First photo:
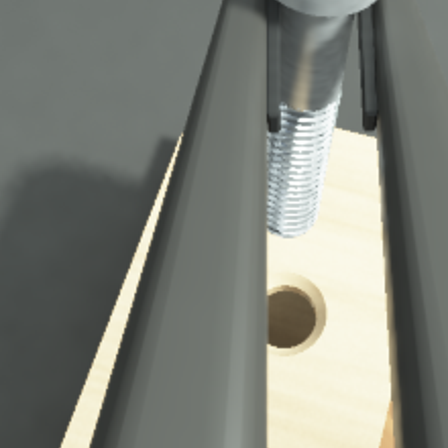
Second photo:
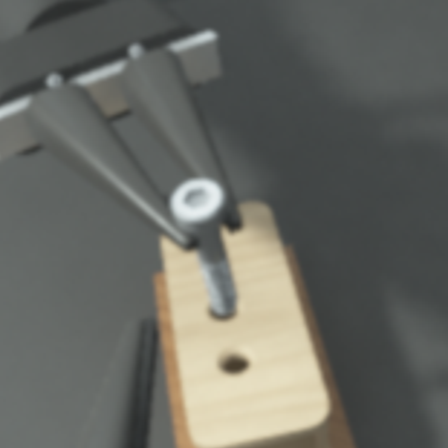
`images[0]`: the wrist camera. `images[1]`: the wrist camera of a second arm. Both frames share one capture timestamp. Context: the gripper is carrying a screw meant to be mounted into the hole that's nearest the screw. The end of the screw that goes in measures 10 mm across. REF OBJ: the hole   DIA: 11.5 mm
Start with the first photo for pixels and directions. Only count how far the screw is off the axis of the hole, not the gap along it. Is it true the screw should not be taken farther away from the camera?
Yes
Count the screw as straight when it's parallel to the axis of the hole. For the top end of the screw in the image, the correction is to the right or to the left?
left
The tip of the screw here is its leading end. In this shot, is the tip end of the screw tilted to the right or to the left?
It's tilted to the left.
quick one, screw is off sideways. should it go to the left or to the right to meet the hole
to the left
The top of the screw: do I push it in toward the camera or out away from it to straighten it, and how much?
In toward the camera, 12 degrees
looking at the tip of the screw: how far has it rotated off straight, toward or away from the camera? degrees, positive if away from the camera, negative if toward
-12°
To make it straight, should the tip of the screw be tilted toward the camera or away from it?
The tip should be tilted 12° away from the camera.
